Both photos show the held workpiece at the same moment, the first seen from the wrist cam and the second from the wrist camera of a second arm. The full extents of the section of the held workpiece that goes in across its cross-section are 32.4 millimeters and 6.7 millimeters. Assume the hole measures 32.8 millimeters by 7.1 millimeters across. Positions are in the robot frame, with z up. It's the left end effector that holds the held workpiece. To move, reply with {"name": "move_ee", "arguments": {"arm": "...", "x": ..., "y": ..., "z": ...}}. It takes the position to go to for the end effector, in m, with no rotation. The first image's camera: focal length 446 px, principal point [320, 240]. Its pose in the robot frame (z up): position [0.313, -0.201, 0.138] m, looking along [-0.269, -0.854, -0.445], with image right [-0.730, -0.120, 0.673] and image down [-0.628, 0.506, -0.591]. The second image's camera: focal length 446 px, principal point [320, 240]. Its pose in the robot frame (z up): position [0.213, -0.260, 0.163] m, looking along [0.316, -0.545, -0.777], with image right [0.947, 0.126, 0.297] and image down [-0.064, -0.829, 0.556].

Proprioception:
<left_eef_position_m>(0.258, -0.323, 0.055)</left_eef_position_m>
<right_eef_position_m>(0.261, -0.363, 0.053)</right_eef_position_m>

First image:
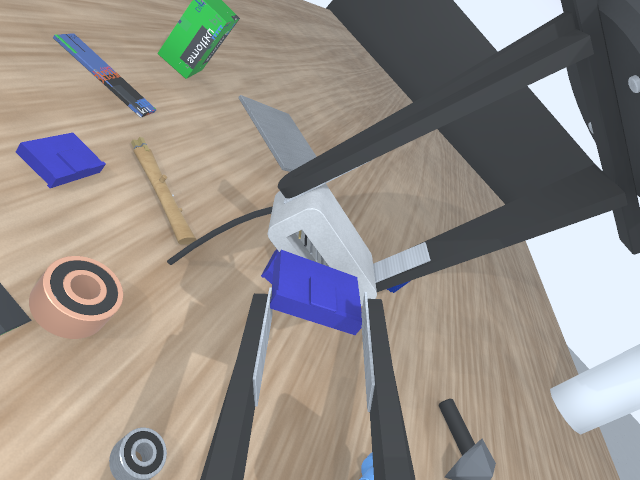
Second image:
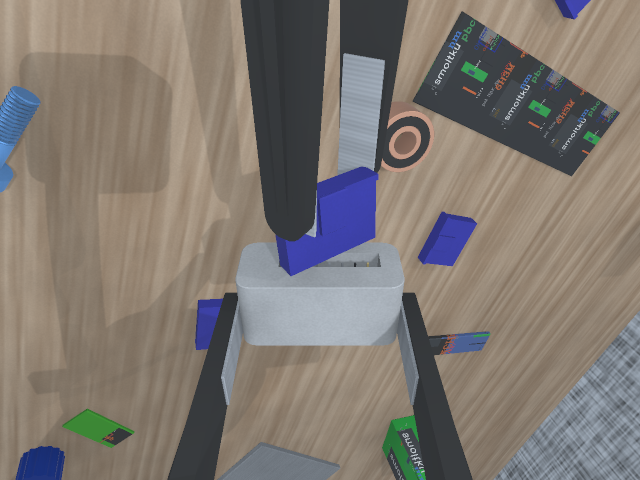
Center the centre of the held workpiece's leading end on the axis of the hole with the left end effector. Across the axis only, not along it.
{"name": "move_ee", "arguments": {"arm": "left", "x": 0.258, "y": -0.323, "z": 0.055}}
